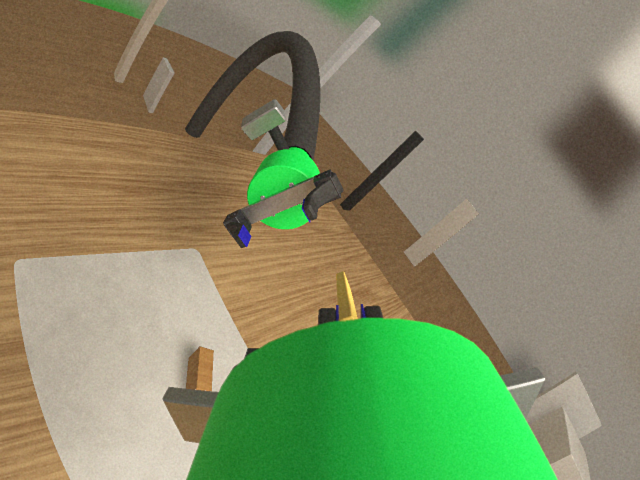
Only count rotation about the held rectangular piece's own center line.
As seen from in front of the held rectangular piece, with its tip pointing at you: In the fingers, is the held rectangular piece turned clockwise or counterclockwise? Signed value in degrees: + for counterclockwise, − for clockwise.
-18
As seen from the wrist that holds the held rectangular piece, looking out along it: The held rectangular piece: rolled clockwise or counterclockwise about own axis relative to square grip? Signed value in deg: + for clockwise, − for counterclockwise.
-18
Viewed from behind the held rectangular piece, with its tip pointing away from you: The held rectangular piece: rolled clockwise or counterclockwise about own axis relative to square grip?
Counterclockwise
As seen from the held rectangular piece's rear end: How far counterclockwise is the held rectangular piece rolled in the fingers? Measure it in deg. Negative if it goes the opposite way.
+18
